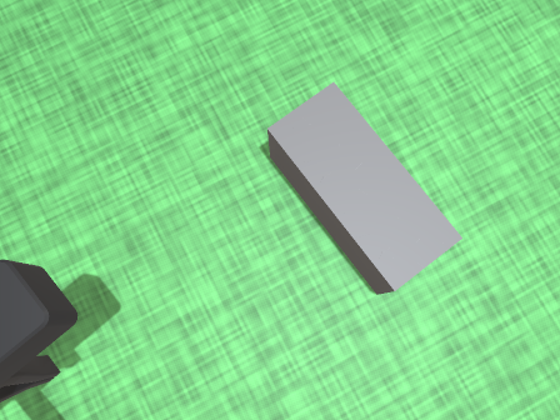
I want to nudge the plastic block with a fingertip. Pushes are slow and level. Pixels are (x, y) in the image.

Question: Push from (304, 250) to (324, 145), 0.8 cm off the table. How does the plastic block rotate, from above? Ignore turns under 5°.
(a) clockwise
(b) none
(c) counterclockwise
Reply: a
